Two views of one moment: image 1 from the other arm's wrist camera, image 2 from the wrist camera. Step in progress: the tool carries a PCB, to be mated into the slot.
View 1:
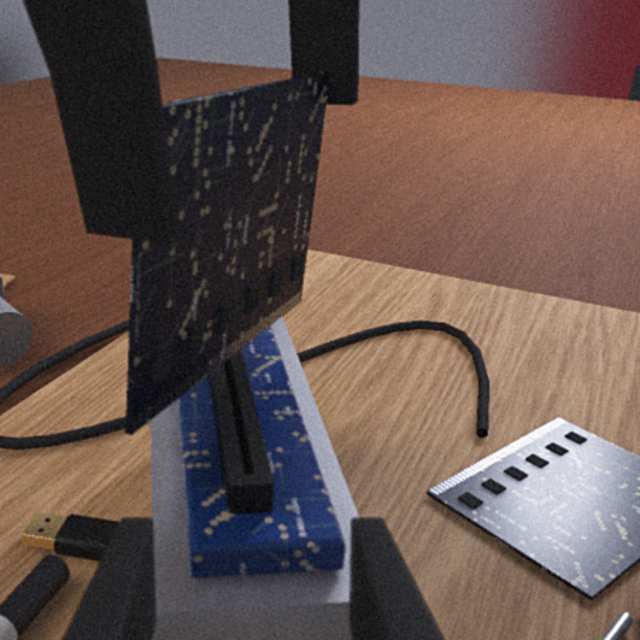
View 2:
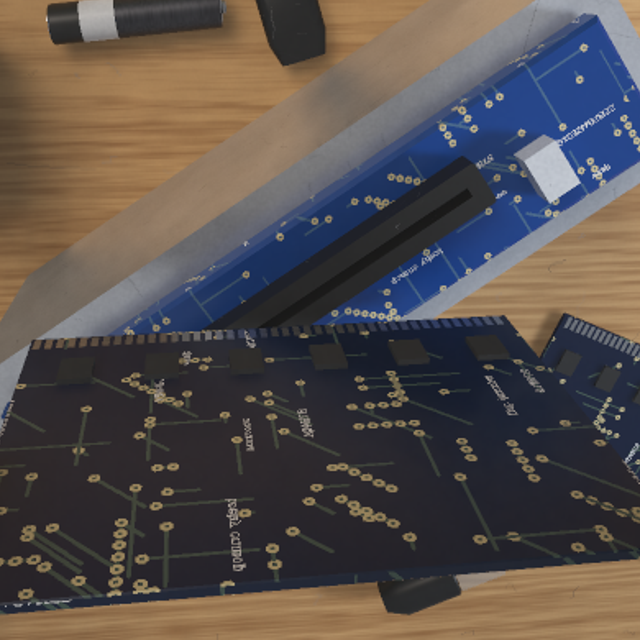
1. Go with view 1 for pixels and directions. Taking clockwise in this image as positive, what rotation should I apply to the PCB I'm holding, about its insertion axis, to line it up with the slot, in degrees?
-34°

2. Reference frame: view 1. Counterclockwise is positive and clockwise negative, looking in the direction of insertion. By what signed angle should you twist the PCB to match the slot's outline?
+34°

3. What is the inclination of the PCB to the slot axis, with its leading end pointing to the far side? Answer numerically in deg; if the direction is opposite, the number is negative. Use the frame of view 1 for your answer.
0

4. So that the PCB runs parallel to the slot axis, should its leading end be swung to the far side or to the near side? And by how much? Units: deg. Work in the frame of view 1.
0 deg
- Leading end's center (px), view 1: (229, 356)
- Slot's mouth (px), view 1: (228, 369)
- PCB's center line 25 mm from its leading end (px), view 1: (237, 262)
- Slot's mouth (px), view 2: (274, 322)
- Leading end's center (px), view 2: (275, 330)
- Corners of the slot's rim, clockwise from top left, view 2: (90, 439), (459, 193), (465, 201), (96, 446)
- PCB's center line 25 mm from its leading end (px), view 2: (291, 400)
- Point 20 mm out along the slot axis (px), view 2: (282, 368)
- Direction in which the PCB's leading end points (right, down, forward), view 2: [-0.12, -0.30, 0.95]
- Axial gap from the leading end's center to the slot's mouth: 0.4 cm
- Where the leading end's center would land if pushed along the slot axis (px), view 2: (274, 322)
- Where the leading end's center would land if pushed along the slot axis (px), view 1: (228, 369)
